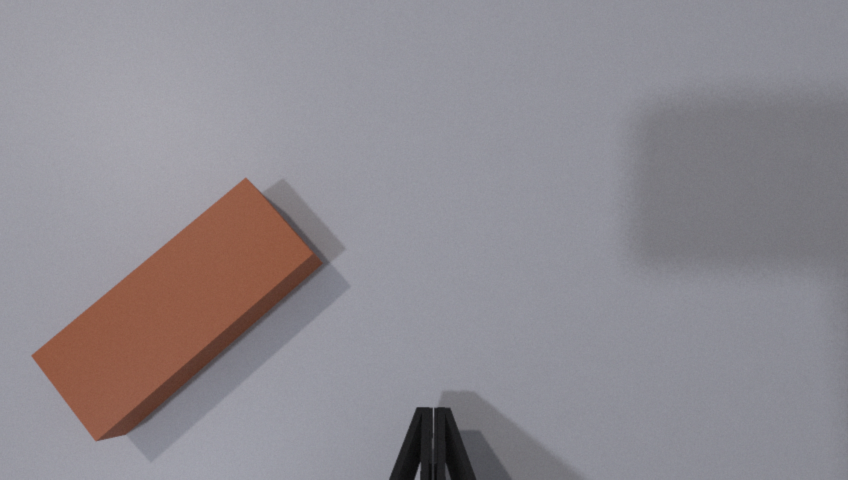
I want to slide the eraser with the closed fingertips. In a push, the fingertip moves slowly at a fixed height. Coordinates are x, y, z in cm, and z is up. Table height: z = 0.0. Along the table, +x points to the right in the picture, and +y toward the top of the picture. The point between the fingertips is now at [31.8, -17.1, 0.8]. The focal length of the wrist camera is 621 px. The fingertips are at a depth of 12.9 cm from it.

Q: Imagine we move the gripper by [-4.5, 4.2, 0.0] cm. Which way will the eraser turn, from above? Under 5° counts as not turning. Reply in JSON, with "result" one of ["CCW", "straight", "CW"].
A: {"result": "CCW"}
